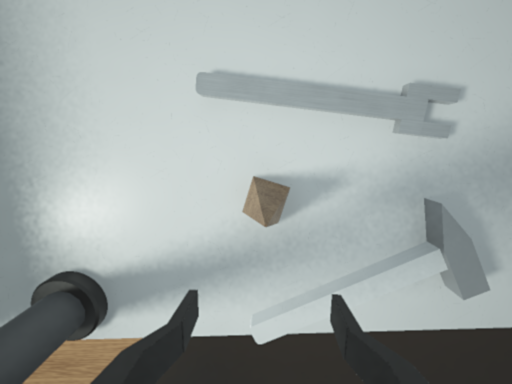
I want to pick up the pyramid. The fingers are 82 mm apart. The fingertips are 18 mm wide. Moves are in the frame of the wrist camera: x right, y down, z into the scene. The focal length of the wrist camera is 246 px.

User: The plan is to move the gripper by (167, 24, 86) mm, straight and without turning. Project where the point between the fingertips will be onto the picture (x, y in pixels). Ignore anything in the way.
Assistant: (433, 289)

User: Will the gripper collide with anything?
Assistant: No

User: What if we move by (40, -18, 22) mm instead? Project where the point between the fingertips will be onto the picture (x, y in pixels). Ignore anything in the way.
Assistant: (318, 265)

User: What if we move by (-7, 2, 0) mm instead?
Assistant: (252, 308)

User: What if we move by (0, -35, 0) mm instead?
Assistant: (263, 249)

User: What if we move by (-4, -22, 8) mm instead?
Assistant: (257, 265)
